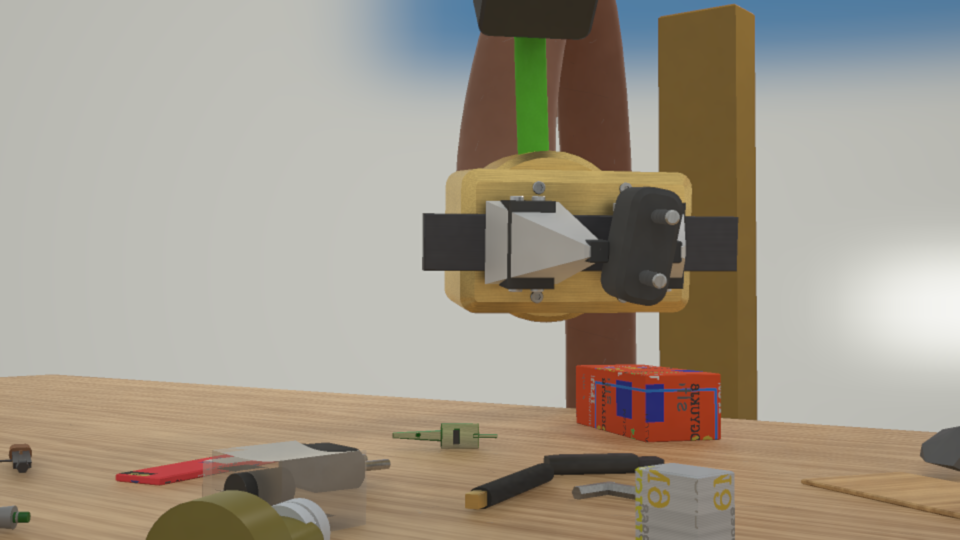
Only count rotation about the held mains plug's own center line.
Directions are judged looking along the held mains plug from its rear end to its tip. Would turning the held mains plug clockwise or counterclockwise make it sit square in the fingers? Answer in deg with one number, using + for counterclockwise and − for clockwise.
-10

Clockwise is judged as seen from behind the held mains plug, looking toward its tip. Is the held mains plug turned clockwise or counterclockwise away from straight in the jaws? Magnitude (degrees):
Counterclockwise, 10°

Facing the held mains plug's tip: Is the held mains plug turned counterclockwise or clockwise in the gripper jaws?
Clockwise
